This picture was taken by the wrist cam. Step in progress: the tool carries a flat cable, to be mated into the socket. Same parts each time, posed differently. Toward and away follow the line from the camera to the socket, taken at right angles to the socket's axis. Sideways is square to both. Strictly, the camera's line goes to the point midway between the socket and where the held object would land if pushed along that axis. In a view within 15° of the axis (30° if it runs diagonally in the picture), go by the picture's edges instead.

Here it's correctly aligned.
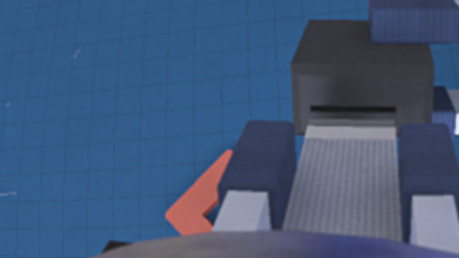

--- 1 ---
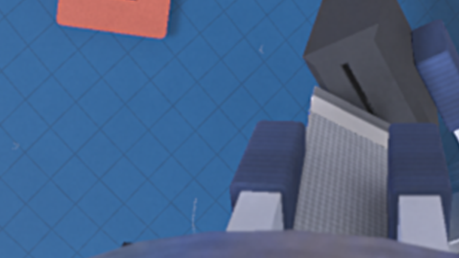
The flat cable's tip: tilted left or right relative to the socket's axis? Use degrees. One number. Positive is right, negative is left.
-2

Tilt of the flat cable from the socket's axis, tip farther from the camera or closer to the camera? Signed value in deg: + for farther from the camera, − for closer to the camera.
-4

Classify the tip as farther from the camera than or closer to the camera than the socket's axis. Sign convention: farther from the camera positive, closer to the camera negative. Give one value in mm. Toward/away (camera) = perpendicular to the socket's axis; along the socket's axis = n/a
1

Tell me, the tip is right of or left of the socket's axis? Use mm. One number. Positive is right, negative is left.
-3

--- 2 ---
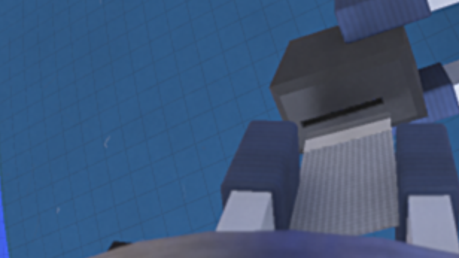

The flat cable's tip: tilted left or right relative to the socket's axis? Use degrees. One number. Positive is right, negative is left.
-1

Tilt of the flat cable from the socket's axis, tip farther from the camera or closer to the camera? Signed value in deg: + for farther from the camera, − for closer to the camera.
1

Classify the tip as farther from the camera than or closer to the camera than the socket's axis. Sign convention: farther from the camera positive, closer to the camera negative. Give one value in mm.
0

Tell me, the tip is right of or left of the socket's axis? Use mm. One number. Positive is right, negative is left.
2

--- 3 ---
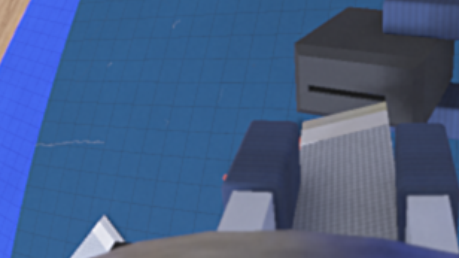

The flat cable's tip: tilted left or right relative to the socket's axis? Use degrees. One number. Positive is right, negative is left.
-19

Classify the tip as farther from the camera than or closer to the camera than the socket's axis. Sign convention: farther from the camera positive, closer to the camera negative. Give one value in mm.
-3

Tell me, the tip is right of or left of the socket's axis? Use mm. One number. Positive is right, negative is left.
3

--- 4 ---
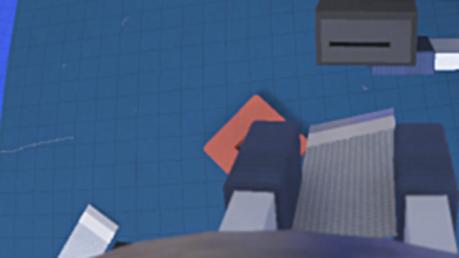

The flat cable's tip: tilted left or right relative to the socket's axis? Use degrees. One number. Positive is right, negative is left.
-1

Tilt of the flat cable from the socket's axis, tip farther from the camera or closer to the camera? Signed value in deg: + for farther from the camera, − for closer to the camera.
-1

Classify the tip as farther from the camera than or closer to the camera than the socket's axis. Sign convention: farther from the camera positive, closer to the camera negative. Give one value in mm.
-4

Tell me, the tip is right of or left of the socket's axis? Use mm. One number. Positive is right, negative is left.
-1

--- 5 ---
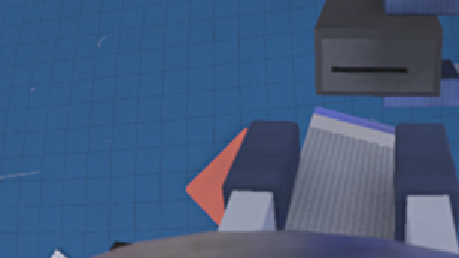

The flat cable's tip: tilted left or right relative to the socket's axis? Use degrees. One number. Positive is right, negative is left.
3

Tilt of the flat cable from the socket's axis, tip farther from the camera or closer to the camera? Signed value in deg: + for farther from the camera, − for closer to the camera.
-4

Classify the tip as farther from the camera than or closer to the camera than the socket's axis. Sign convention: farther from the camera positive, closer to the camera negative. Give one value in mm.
4

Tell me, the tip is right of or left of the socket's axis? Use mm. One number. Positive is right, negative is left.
-2

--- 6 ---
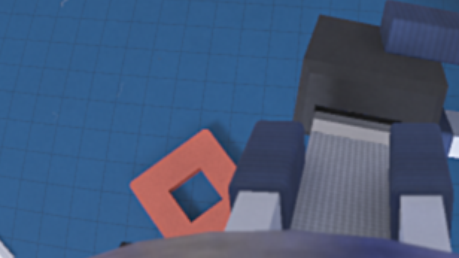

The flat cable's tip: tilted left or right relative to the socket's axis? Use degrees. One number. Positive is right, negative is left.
0

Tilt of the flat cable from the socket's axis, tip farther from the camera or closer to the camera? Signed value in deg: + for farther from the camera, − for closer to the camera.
0

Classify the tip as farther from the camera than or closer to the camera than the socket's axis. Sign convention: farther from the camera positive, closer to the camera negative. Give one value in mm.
0

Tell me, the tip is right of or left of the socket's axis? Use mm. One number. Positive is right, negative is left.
0

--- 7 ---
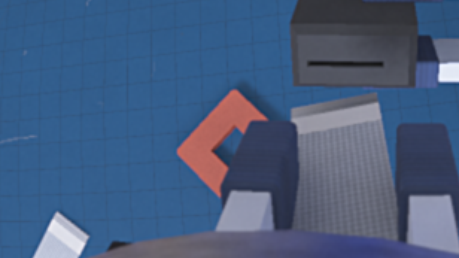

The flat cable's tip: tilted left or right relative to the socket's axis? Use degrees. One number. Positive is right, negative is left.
-7

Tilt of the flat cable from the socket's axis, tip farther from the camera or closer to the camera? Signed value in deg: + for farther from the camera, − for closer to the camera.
-4

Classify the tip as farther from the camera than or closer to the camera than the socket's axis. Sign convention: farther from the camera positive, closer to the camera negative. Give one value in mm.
-5

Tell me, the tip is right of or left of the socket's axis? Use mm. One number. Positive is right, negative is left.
-2
